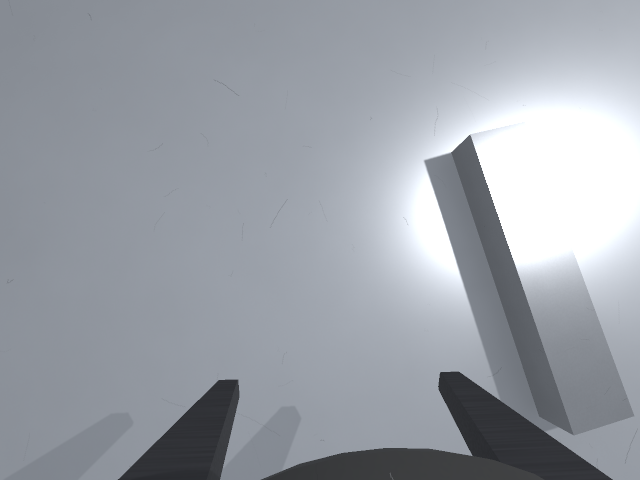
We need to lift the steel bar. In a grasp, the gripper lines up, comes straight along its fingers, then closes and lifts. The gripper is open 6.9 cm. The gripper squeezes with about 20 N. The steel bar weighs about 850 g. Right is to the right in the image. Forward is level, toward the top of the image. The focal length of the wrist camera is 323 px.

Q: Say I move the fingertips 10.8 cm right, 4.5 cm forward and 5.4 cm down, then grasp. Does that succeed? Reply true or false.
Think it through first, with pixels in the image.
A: Open fingertips: [464, 266] and [588, 264]
Their height above the table: 0.9 cm
Way in: clear.
The fingers overlap it by 1.7 cm from their tips.
Width at the pads: 3.5 cm
Once gripped, the pads press on it about 5° from head-on.
Weight: about 850 g
Center of mass: [532, 268]
The pads can hold that.
Answer: true
